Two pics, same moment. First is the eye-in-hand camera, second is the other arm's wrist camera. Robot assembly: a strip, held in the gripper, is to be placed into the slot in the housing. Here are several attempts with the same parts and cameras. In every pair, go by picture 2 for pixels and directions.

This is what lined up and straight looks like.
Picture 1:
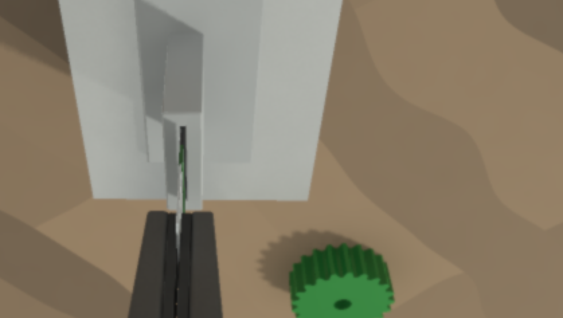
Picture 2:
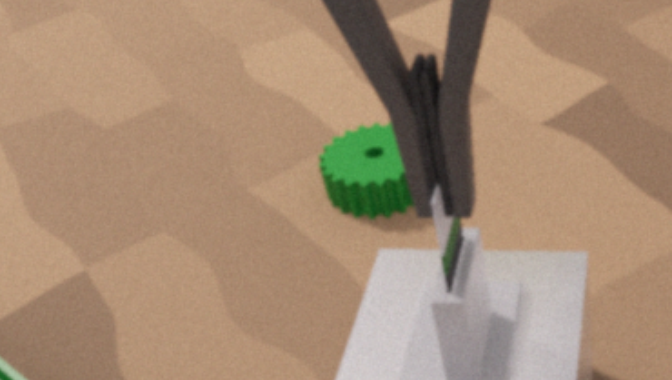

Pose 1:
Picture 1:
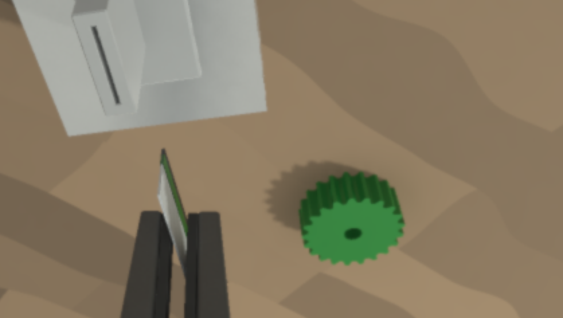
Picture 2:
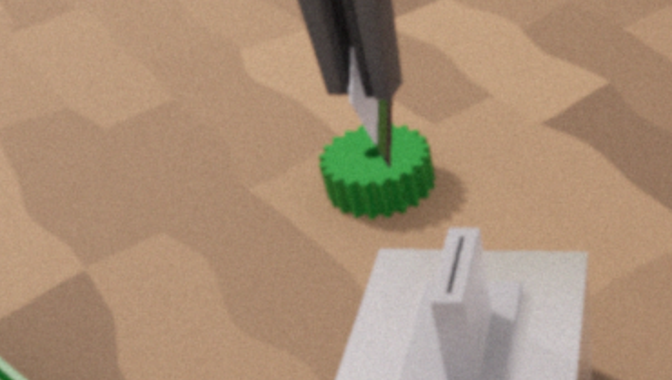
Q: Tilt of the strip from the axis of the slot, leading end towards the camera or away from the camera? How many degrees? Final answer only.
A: 18° away

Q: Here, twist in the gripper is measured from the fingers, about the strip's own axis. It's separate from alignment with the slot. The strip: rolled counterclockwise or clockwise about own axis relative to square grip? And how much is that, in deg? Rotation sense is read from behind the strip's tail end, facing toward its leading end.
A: 16° counterclockwise

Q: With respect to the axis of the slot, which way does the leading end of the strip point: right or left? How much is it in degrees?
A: 11° right

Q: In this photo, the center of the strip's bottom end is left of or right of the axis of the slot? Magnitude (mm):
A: 9.9 mm left

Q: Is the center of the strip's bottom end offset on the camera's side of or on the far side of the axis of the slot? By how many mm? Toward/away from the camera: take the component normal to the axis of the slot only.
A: 20.9 mm to the far side

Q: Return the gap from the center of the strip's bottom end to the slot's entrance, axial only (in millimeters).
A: 28.8

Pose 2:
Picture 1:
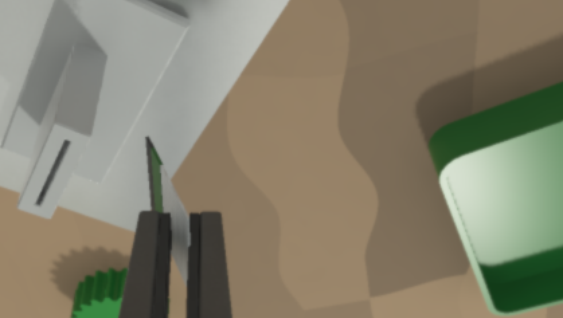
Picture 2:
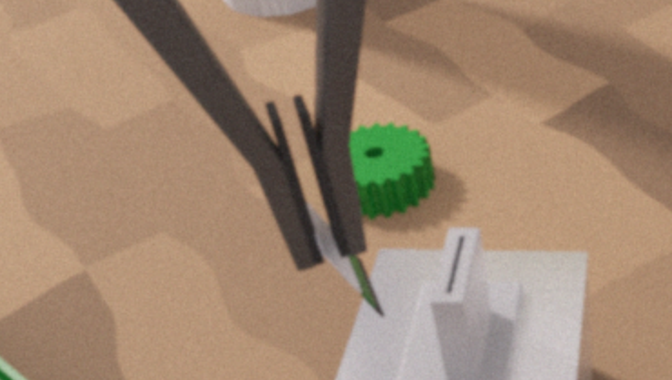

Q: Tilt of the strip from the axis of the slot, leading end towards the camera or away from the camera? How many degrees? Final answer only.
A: 5° away

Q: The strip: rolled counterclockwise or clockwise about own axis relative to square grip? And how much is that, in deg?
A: 0°

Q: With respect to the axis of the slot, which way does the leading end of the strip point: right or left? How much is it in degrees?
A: 21° right

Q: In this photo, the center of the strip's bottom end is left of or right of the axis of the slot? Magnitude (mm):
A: 22.1 mm left

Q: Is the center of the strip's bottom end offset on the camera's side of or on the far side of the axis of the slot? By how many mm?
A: 3.9 mm to the camera's side

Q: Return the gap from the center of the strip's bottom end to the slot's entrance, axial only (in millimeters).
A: 0.7

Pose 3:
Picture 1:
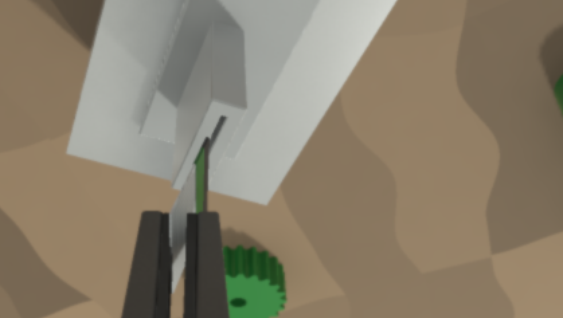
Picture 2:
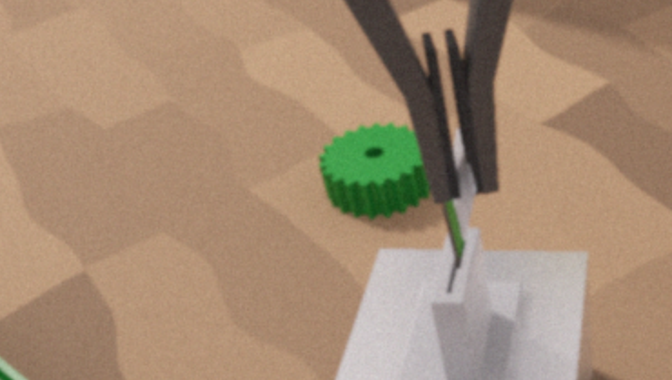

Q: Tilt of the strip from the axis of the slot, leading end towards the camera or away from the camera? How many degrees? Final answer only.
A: 6° away

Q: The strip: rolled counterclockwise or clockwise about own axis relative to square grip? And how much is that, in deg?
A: 1° clockwise

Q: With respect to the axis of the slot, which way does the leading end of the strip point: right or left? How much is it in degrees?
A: 15° left

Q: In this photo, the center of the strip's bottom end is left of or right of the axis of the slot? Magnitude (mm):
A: 0.1 mm left

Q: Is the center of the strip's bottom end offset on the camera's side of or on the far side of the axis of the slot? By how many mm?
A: 0.1 mm to the far side

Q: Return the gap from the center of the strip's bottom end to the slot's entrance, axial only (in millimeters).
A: 8.4
